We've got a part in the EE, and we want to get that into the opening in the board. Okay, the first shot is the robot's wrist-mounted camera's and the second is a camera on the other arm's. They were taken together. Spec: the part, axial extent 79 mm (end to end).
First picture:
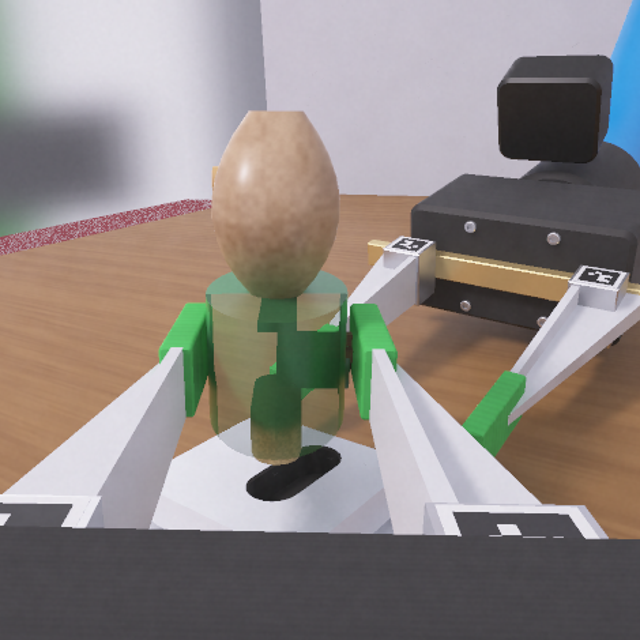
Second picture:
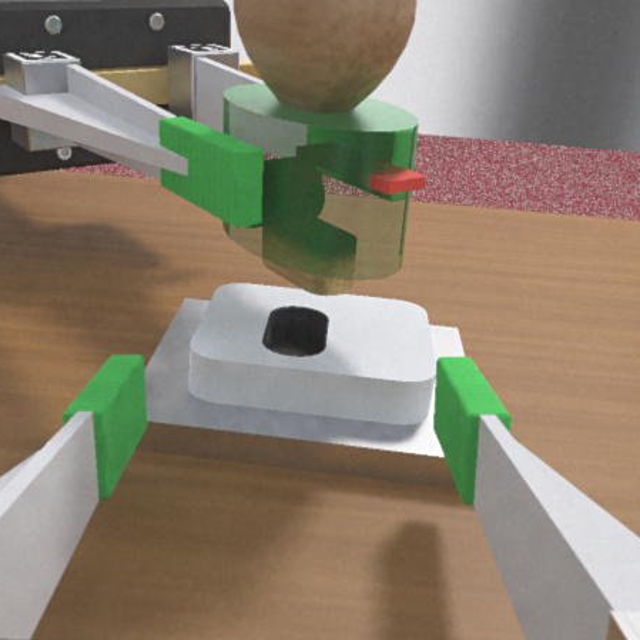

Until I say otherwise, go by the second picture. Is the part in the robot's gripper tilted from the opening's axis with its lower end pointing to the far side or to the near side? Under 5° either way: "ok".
ok
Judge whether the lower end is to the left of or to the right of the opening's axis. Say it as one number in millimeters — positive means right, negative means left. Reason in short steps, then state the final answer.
Lower end at (305, 275), opening at (296, 329)
Gap along the axis ≈ 11.9 mm
Pushed straight in, it lands at (301, 321)
Its miss has a component of 3.6 px right
Scale that way ≈ 4.14 px/mm
Offset = 3.6 / 4.14 = 0.9 mm
Answer: 0.9
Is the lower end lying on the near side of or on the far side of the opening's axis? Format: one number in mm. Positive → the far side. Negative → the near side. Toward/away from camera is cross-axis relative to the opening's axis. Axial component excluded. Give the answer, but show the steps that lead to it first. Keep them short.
The second picture: lower end at (305, 275), opening at (296, 329)
The first picture: lower end at (277, 438), opening at (294, 471)
Let g be the gap along the axis, d the offset away from the second picture's camera, and s the offset to the right in the second picture
s ≈ 0.9 mm
In the second picture it looks 13.1 mm out along the axis: 0.92 g + 0.38 d = 13.1
In the first picture it looks 8.5 mm out along the axis: 0.86 g - 0.39 d + 0.32 s = 8.5
Solving: g = 12.0 mm, d = 5.4 mm
Answer: 5.4
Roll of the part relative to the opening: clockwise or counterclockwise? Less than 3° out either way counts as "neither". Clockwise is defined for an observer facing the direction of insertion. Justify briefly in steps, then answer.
Across its lower end, its midline runs from (285, 279) to (325, 270)
Matched to the opening, that would run from (281, 273) to (329, 276)
So it's rolled about 39° counterclockwise
Answer: Counterclockwise
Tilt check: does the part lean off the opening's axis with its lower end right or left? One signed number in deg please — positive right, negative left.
2
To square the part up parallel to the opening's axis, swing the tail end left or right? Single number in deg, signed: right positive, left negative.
2
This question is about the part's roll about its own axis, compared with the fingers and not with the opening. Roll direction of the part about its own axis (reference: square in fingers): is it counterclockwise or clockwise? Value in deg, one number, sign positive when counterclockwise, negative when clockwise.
0
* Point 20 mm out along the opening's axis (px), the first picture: (290, 402)
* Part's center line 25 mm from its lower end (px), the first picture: (276, 345)
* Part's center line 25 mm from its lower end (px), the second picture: (311, 170)
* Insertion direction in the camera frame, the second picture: [-0.08, 0.89, 0.44]
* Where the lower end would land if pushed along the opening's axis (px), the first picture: (279, 479)
